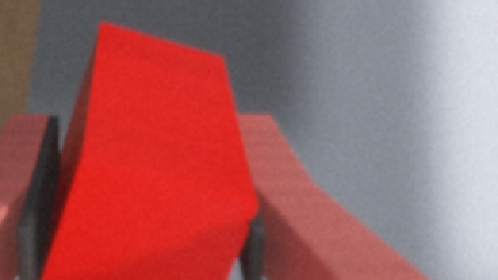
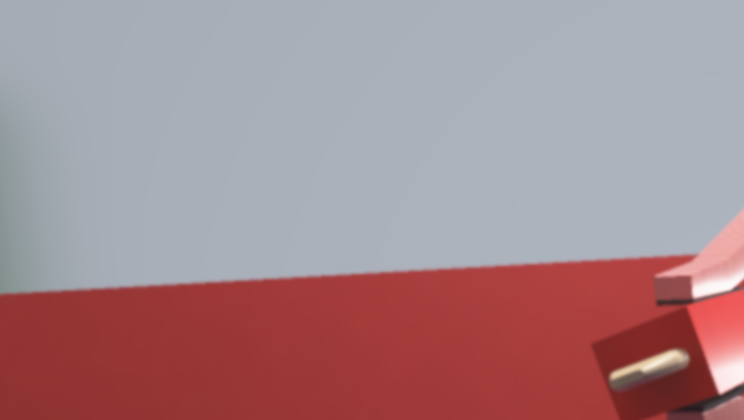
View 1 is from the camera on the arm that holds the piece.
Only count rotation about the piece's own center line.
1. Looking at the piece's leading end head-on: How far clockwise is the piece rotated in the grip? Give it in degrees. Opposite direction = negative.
-17

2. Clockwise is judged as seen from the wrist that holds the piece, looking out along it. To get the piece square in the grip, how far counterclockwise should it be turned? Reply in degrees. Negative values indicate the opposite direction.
17

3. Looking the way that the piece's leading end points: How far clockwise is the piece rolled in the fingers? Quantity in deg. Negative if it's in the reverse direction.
17
